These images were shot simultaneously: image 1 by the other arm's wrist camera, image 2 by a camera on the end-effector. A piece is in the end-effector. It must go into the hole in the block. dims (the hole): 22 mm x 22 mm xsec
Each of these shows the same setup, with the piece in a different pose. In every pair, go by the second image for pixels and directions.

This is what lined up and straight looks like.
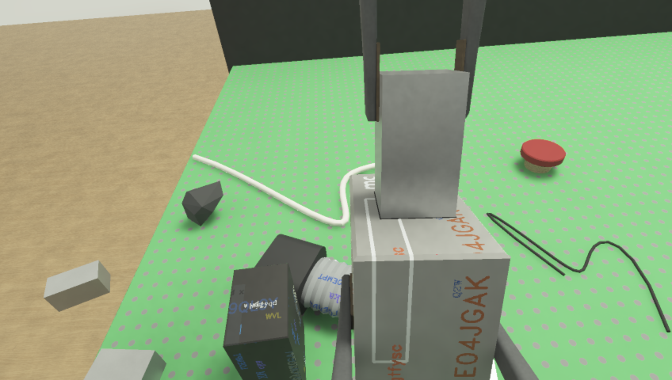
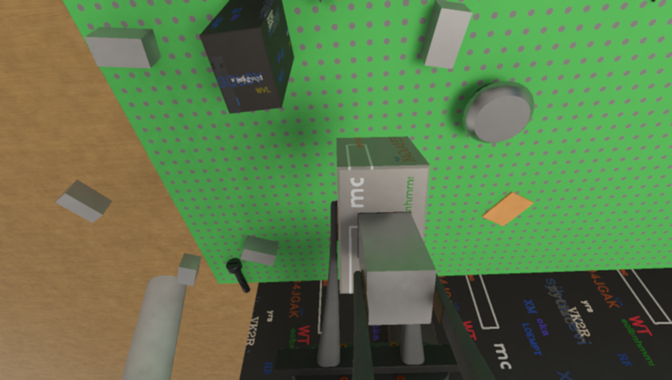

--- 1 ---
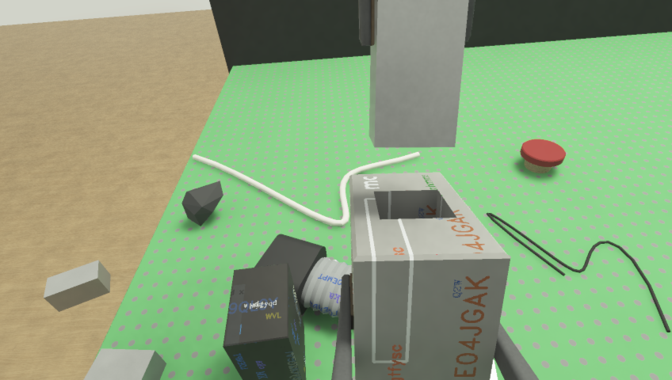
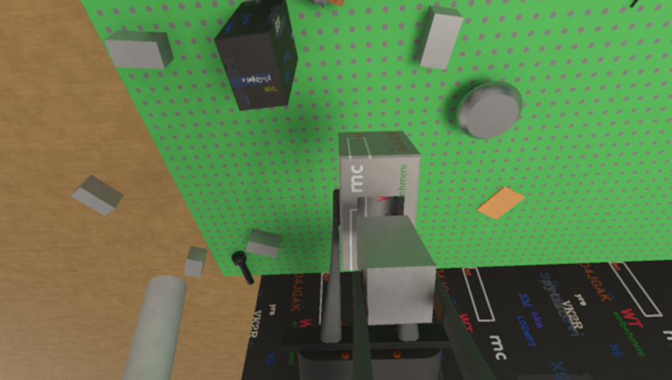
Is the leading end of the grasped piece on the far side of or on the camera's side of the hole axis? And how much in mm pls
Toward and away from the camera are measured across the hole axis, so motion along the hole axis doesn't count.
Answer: Camera's side, 1 mm
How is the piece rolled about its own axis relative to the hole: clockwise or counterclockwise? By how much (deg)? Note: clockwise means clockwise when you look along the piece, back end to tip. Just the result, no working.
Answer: 0°
